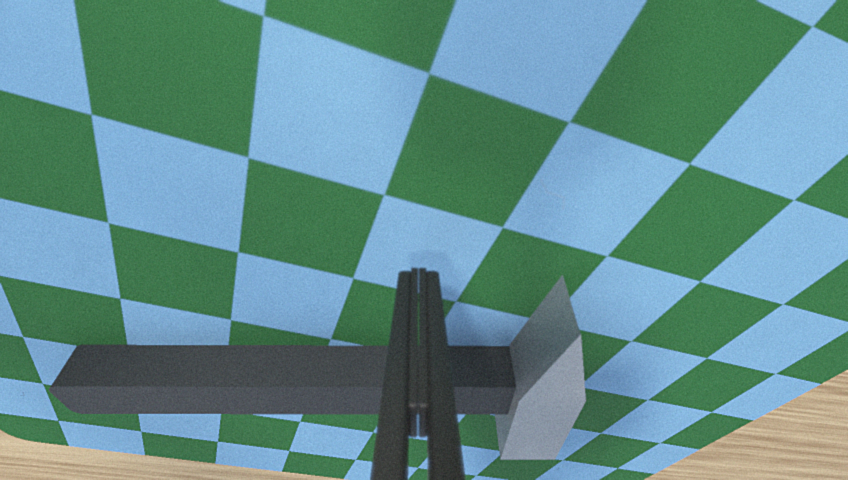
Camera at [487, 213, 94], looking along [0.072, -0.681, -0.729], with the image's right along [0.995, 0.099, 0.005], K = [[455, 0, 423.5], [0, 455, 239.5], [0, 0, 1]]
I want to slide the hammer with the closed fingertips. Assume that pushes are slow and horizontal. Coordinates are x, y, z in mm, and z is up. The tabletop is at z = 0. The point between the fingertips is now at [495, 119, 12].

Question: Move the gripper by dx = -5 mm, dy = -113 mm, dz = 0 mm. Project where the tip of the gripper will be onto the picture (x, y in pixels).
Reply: [383, 452]

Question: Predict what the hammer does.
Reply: It slides, and turns counterclockwise by about 55° (seen from above).

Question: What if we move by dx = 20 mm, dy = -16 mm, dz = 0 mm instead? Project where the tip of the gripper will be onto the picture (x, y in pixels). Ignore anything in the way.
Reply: [481, 323]
